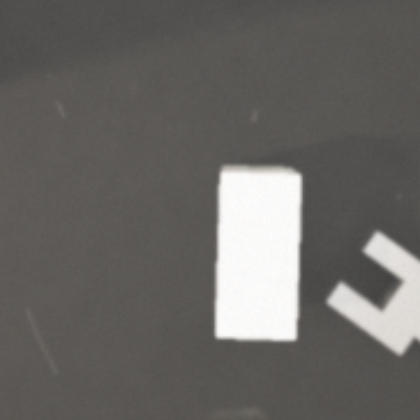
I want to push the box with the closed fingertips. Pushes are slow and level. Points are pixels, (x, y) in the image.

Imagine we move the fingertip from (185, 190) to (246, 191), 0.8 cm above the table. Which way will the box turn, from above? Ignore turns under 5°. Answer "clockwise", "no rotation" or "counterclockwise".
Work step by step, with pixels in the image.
In the image, it goes mostly right.
The center of mass is at (256, 245). Projected to the push's height, it's at (255, 240).
The push's line passes above the center of mass.
Pushing right, above the center of mass, turns it clockwise.
Answer: clockwise
